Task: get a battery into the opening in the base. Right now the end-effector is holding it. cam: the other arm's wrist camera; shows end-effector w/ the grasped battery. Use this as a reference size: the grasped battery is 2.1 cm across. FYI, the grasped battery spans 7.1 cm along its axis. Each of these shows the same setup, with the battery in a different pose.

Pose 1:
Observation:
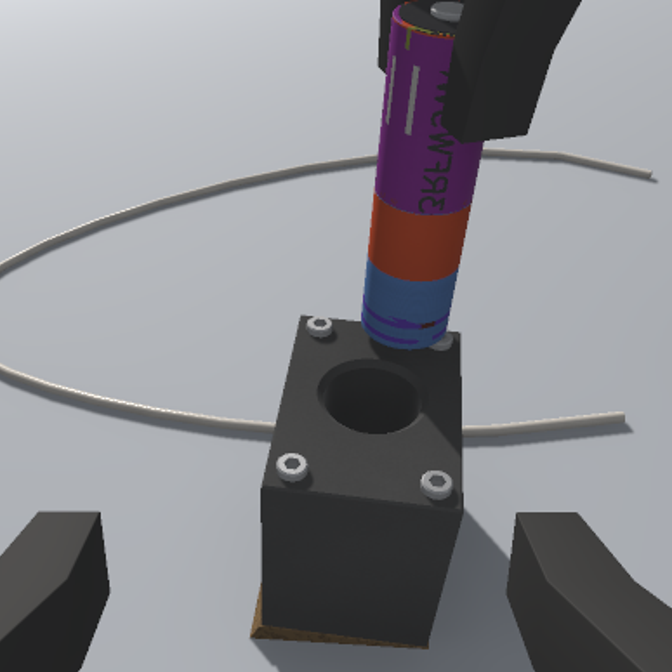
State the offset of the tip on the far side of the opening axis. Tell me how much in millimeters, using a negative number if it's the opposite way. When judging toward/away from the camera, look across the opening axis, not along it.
24.7
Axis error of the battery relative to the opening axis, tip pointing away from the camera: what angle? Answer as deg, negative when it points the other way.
0.0
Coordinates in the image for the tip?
(403, 323)

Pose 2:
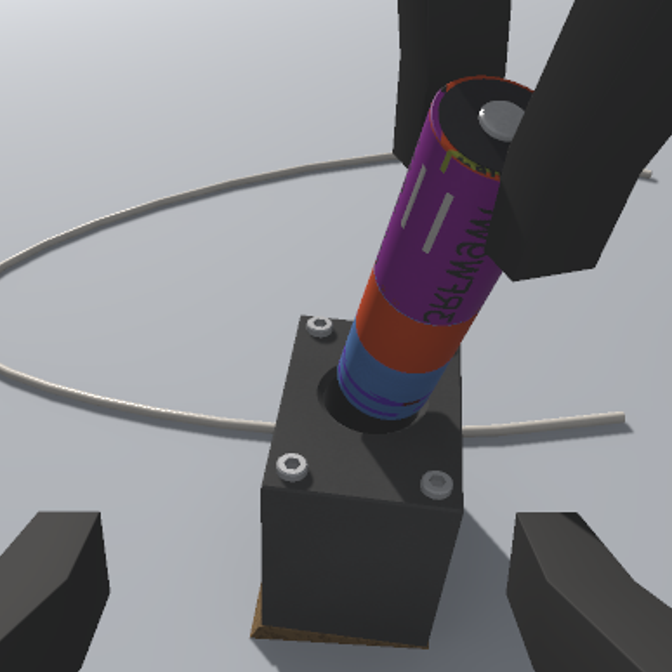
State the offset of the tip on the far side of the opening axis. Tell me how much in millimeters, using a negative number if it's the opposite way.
-0.7
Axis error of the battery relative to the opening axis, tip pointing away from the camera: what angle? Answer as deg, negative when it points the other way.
16.4
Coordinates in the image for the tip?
(384, 378)

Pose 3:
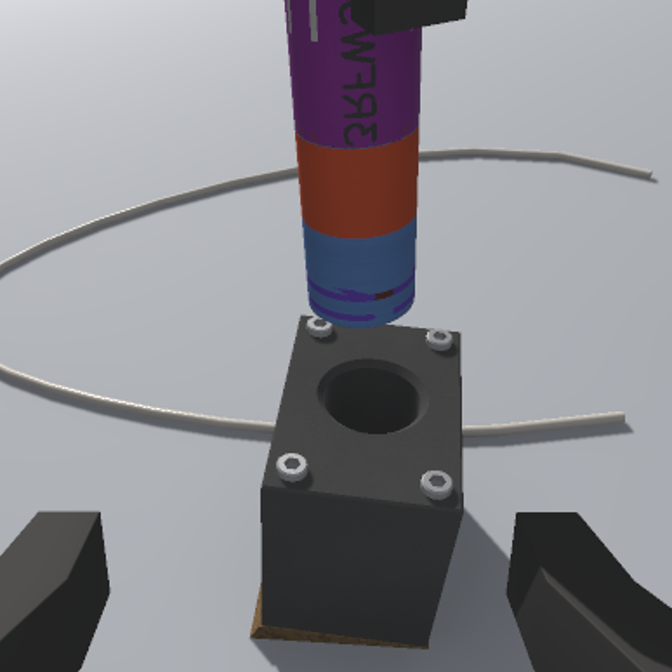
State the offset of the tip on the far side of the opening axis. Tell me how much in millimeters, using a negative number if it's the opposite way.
-2.5
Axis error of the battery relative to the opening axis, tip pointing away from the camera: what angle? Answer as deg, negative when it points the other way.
-0.7
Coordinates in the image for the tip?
(361, 298)

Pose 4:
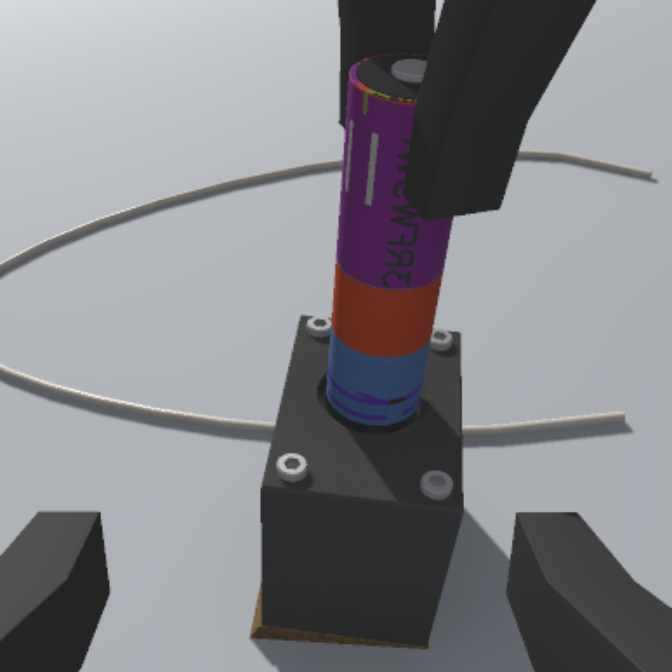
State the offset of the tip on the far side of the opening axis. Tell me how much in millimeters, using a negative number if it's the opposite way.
0.0
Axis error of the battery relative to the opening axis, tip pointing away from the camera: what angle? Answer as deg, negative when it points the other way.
0.0
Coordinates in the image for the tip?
(373, 394)

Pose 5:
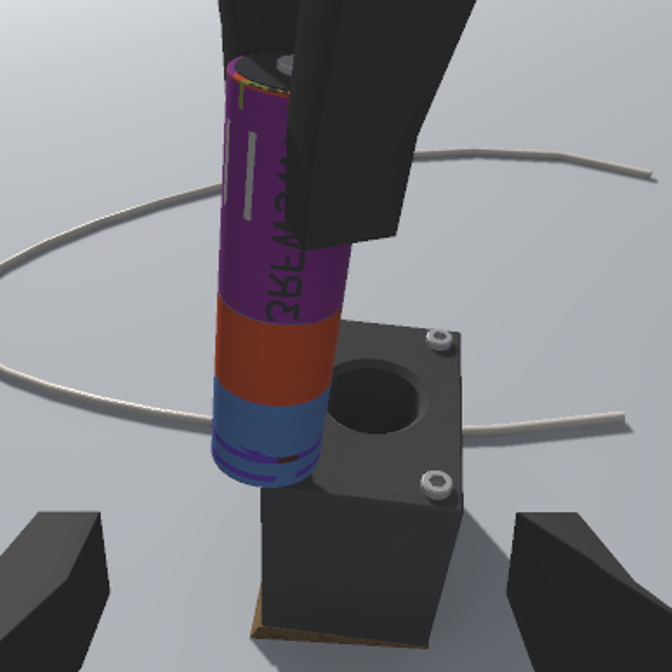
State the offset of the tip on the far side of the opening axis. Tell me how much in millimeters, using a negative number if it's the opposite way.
-27.1
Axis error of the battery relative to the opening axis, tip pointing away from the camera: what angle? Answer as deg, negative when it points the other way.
-6.0
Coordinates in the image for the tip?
(265, 452)
